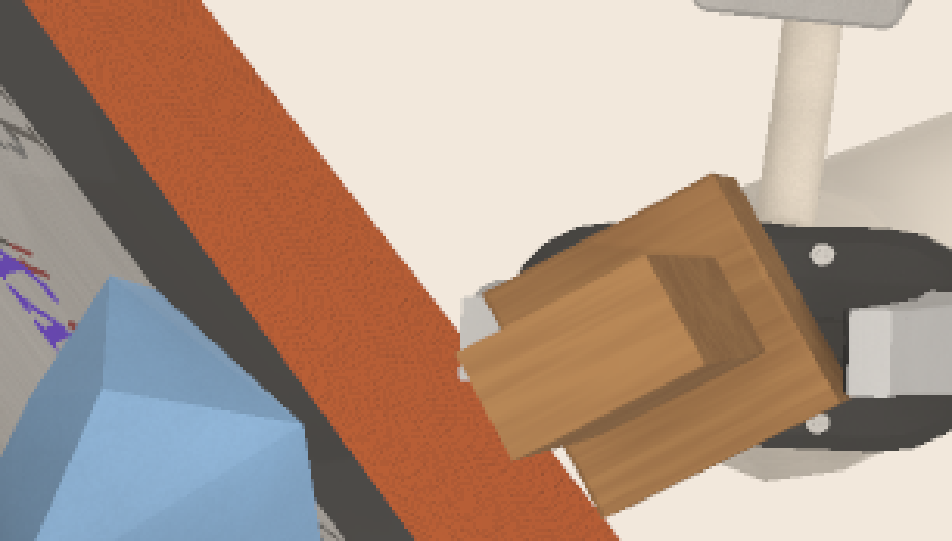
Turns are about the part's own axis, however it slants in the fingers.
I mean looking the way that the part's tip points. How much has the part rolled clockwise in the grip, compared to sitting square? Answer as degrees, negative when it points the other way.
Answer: 30
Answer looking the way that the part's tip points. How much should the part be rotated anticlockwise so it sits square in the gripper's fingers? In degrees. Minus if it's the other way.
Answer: 30
